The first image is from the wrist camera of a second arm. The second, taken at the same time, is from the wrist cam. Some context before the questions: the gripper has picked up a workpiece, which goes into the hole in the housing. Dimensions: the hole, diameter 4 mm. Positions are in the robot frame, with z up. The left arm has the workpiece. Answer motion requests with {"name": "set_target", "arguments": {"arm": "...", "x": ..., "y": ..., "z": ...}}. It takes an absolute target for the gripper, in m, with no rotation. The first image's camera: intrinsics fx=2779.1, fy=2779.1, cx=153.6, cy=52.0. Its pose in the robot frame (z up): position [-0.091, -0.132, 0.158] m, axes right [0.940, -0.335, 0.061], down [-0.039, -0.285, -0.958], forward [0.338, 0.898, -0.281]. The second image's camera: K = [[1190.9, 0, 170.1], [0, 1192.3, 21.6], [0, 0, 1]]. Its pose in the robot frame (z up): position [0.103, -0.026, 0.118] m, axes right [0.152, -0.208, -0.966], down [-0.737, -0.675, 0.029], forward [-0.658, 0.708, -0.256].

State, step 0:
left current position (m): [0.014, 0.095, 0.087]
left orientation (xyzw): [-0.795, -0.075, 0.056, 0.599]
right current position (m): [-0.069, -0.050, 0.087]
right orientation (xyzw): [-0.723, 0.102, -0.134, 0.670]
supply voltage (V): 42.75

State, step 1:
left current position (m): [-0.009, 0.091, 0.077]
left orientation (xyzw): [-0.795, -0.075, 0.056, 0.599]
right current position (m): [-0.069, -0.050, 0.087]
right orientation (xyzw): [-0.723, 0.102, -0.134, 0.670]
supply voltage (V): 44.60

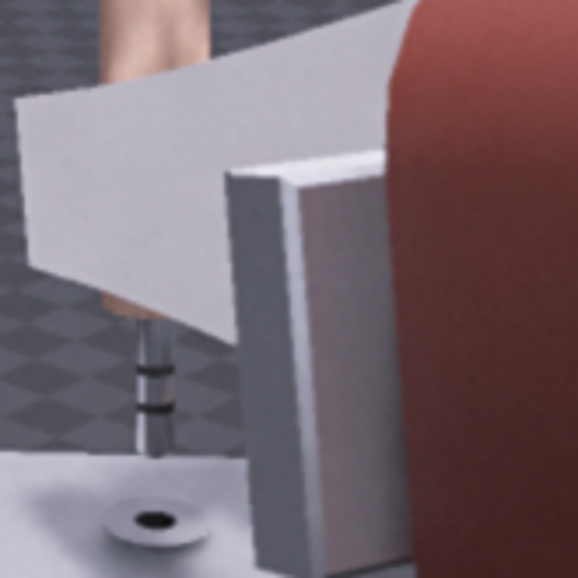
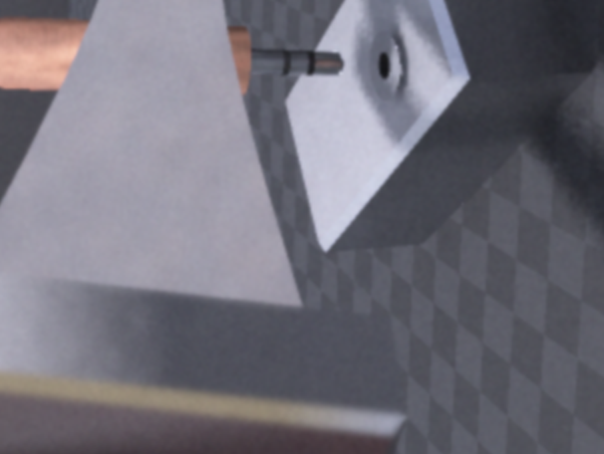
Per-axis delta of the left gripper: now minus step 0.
[-0.023, -0.004, -0.010]
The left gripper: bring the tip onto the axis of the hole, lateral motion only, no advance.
{"name": "set_target", "arguments": {"arm": "left", "x": -0.009, "y": 0.090, "z": 0.077}}
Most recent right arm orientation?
[-0.723, 0.102, -0.134, 0.670]
